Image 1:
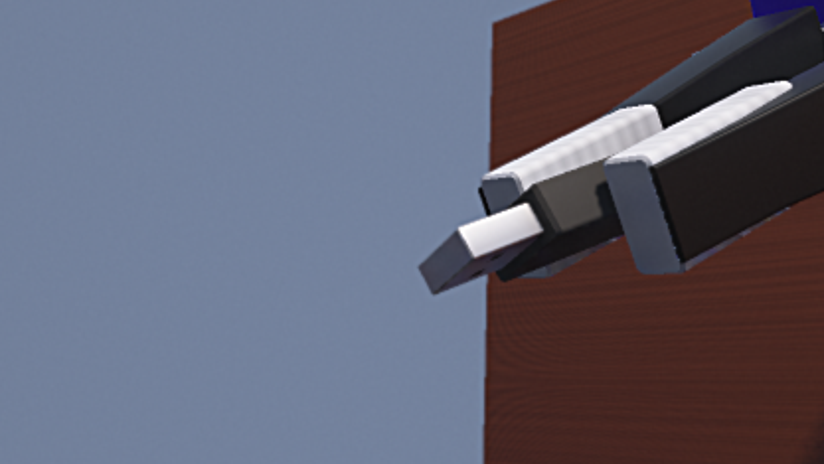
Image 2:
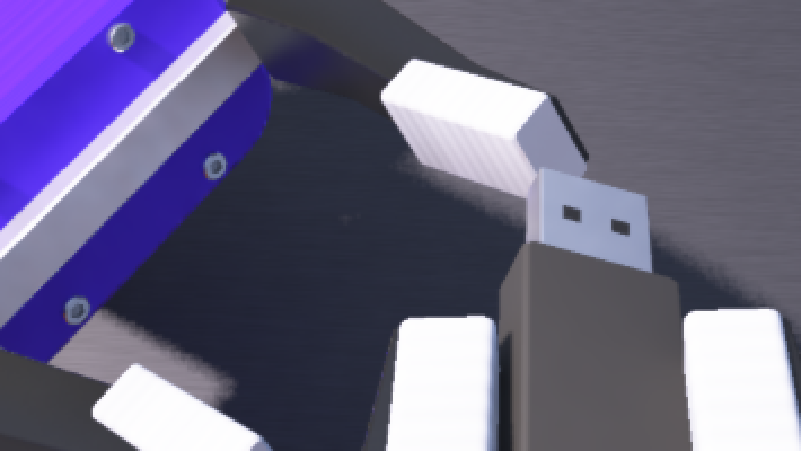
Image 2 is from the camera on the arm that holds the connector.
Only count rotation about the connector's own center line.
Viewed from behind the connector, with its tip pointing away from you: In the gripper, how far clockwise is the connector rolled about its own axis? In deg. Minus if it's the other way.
23

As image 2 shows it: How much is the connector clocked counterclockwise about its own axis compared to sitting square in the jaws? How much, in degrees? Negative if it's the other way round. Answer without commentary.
-23

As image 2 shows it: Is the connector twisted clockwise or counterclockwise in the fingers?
Clockwise
